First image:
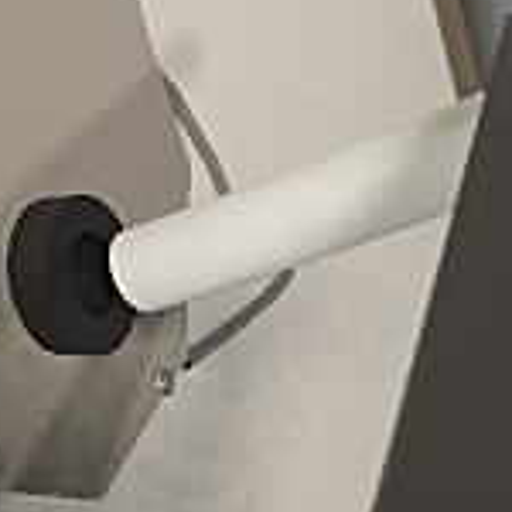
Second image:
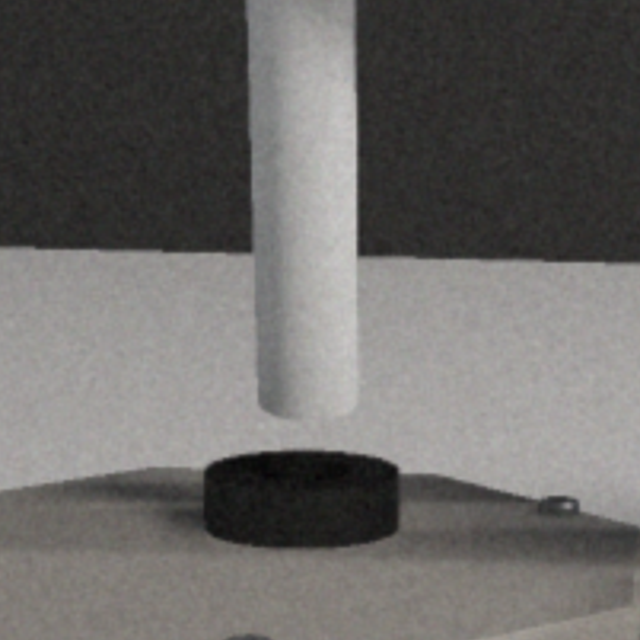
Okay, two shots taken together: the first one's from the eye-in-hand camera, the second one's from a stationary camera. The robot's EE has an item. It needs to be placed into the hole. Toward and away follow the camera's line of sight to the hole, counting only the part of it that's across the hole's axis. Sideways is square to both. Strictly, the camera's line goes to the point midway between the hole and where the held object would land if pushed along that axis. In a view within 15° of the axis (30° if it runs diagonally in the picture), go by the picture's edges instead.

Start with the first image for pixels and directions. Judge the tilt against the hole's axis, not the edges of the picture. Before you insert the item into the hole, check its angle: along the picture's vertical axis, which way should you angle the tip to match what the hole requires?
Up

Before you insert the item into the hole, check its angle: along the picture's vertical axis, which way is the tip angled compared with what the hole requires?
Down

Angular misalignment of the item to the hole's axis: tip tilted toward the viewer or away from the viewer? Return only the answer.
Away

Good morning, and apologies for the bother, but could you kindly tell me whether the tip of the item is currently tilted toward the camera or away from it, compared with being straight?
Away

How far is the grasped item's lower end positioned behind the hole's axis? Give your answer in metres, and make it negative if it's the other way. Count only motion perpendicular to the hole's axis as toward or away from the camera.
-0.0013

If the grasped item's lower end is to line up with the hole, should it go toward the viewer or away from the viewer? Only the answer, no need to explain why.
Away

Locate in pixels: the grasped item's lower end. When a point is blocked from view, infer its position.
[139, 271]

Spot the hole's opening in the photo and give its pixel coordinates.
[94, 274]

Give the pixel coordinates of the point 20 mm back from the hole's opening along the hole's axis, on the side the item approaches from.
[200, 268]

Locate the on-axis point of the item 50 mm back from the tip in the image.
[414, 173]

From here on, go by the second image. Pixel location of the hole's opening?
[301, 469]

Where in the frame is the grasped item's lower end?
[307, 400]

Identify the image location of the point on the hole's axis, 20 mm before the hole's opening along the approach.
[300, 321]

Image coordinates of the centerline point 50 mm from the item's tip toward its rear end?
[301, 31]

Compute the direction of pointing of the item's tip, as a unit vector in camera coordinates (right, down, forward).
[-0.01, 0.87, 0.50]

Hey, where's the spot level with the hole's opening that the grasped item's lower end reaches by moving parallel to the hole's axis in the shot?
[308, 471]

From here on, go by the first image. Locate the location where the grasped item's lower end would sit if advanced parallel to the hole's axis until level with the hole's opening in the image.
[90, 273]
